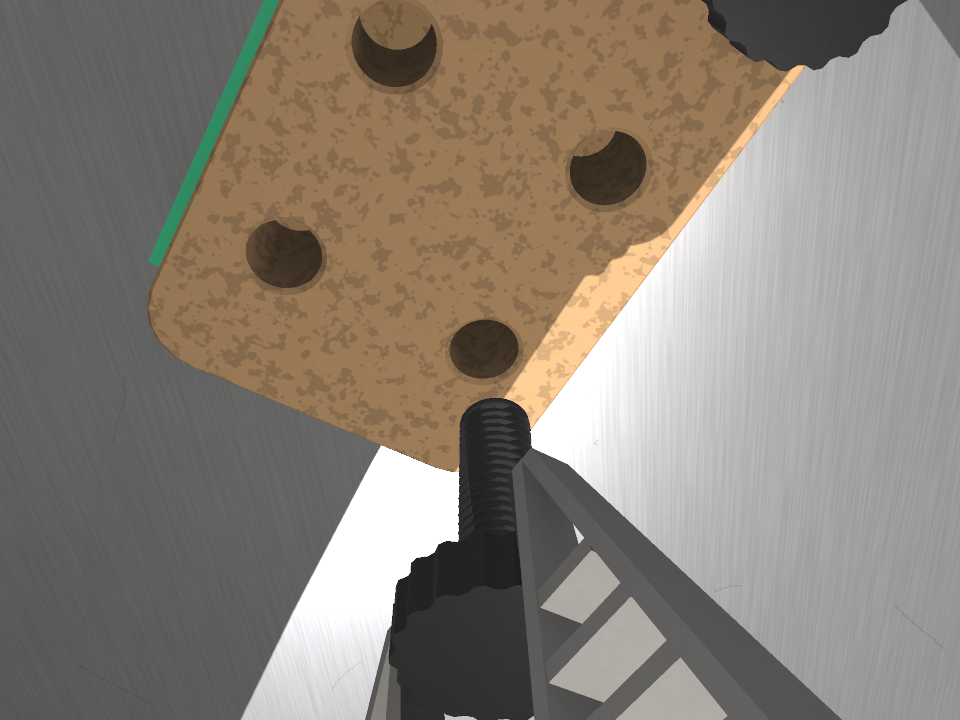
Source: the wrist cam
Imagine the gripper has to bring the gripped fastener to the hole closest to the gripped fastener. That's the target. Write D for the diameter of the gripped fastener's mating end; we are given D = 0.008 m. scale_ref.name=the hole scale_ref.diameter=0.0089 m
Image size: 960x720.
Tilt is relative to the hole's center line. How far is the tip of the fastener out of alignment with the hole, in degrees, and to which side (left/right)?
4 degrees, right
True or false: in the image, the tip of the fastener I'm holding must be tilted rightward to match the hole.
False
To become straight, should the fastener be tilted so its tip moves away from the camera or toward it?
It should be tilted so its tip moves away from the camera.
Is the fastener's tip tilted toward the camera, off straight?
Yes.
